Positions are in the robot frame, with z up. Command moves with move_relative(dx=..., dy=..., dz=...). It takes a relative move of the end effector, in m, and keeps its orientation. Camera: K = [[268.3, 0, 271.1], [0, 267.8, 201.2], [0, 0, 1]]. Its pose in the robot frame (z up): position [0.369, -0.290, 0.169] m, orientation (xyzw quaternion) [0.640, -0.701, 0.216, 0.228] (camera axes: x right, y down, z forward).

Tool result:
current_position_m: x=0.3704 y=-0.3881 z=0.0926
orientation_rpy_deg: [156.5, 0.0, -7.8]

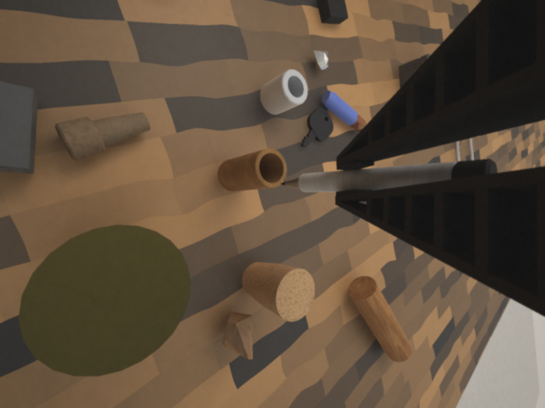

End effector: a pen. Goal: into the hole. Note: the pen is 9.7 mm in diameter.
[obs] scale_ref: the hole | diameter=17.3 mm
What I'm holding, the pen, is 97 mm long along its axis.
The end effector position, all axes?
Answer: x=0.3704 y=-0.3881 z=0.0926
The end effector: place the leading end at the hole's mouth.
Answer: move_relative(dx=0.0093, dy=0.0053, dz=-0.0010)
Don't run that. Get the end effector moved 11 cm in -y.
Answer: move_relative(dx=0.0000, dy=-0.1100, dz=0.0000)
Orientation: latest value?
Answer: [156.5, 0.0, -7.8]
